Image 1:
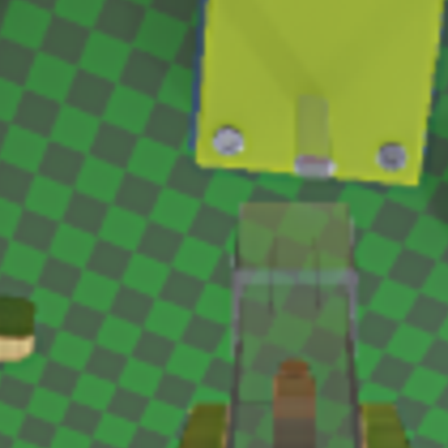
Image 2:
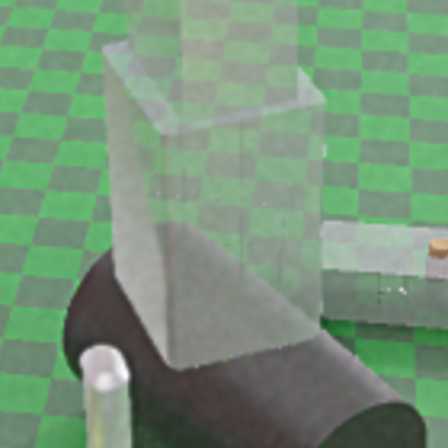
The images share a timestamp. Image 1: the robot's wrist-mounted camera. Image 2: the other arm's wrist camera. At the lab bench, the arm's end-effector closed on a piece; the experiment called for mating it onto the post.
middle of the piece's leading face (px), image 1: (294, 243)
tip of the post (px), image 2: (103, 359)
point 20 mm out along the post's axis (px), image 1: (316, 223)
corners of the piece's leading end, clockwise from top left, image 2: (112, 271), (253, 239), (324, 338), (171, 374)
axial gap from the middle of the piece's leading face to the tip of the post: 5.5 mm
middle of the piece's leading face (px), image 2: (214, 303)
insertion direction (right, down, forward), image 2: [0.11, 0.81, 0.57]
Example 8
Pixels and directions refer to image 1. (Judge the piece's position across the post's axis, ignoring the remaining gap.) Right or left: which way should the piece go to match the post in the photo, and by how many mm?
Right, 3.1 mm
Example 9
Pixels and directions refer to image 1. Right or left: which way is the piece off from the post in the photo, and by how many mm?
Left, 3.1 mm
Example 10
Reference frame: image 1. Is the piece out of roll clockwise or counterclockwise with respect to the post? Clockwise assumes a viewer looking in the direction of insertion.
counterclockwise
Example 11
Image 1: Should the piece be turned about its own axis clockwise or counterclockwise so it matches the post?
clockwise
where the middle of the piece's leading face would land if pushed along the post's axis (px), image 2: (215, 354)
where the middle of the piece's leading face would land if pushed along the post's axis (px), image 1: (294, 228)
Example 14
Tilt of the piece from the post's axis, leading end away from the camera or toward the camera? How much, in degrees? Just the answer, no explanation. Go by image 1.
0°
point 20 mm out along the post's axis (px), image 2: (91, 168)
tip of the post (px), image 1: (313, 169)
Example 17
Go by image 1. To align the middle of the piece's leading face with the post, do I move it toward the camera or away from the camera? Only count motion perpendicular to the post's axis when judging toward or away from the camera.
toward
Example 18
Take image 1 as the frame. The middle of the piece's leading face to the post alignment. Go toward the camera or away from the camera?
toward
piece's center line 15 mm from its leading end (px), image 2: (211, 155)
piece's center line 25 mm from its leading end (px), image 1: (294, 325)
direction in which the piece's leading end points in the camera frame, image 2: [0.11, 0.81, 0.57]
